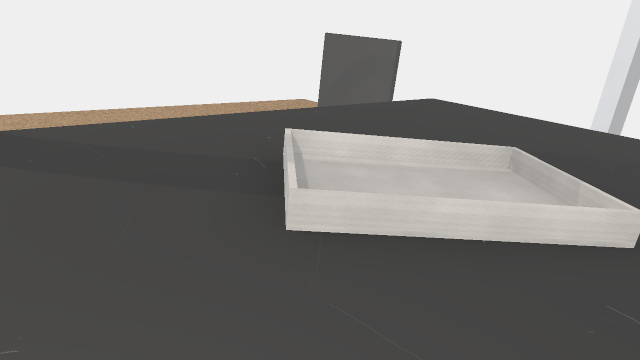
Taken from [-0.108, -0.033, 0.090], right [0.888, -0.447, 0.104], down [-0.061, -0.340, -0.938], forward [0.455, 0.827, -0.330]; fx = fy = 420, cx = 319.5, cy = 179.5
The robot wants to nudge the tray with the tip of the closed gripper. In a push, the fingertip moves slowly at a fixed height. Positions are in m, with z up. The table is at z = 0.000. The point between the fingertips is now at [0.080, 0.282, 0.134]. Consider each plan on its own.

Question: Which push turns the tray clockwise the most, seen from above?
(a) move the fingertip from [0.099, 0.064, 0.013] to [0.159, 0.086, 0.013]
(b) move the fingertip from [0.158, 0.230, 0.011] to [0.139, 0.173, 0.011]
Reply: (b)
